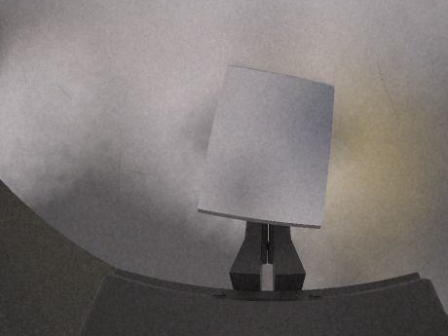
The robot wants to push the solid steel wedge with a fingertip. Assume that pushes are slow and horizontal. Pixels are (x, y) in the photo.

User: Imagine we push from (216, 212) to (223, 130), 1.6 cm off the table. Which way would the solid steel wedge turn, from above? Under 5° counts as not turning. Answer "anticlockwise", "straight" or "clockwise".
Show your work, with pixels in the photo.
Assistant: In the photo, it goes mostly up.
The center of mass is at (268, 150).
The push's line passes left of the center of mass.
Pushing up, left of the center of mass, turns it clockwise.
Answer: clockwise
